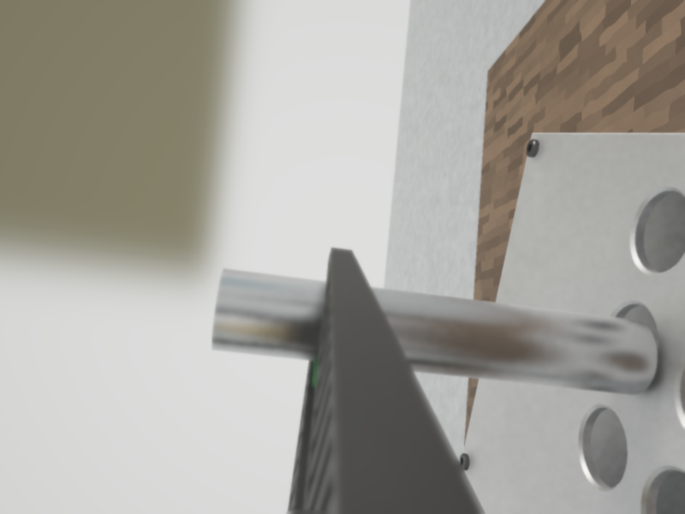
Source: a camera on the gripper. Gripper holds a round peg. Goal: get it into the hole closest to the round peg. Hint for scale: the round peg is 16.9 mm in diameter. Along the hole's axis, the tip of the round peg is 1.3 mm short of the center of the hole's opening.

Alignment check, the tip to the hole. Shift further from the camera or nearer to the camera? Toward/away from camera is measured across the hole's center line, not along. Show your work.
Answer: Tip at (631, 356), hole at (628, 343)
Gap along the axis ≈ 1.3 mm
Pushed straight in, it lands at (636, 357)
Its miss has a component of 9.0 px nearer to the camera
Scale that way ≈ 2.81 px/mm
Offset = 9.0 / 2.81 = 3.2 mm
Answer: further
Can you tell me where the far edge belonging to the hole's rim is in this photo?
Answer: (605, 340)
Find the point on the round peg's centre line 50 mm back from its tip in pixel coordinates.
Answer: (418, 332)
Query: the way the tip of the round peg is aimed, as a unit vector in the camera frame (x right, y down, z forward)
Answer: [0.98, 0.13, 0.13]
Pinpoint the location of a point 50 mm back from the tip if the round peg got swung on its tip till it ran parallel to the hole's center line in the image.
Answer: (418, 332)
